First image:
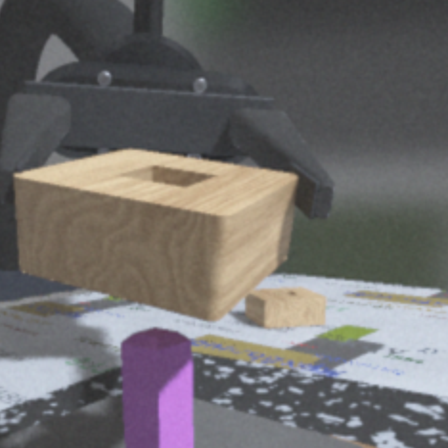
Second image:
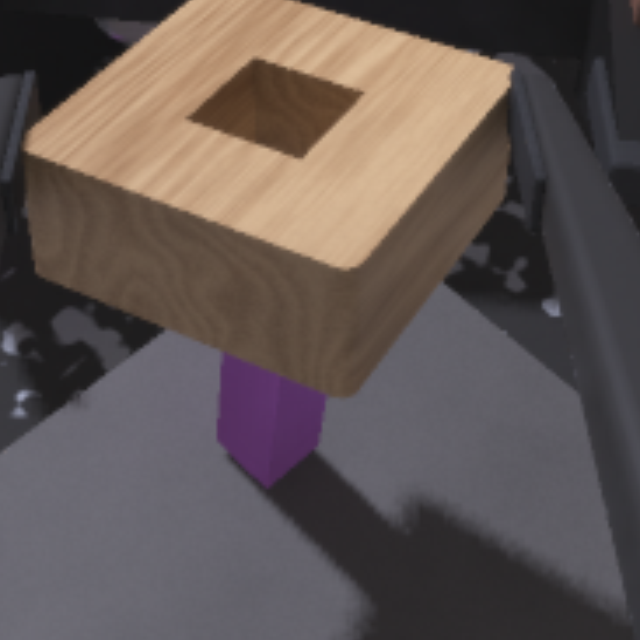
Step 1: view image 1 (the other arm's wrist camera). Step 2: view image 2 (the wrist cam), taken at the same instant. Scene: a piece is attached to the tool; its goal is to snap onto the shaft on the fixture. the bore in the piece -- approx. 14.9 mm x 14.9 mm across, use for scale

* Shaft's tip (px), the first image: (155,331)
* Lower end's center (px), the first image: (163,263)
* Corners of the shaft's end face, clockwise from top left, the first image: (133,332), (155,326), (178,331), (156,337)
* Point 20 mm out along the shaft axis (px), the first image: (153,235)
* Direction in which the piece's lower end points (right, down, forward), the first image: [-0.07, 0.89, 0.45]
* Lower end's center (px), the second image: (276,231)
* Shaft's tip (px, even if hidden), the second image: (285,287)
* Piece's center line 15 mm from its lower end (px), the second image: (276,128)
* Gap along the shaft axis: 14.0 mm
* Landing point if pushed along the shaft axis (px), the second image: (269,300)
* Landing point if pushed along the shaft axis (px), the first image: (164,329)
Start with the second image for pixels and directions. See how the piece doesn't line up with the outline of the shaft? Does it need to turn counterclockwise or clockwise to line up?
clockwise
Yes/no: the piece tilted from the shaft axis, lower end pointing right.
Yes
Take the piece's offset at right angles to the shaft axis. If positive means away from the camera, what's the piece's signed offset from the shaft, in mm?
-2.2 mm
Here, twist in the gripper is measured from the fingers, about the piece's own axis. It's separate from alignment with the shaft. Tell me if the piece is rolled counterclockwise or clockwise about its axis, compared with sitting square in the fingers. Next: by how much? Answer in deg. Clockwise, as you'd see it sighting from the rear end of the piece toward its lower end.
Clockwise, 31 degrees
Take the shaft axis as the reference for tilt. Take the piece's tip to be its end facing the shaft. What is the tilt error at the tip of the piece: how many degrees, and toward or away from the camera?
12° toward the camera
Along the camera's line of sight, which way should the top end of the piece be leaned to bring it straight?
Toward the camera
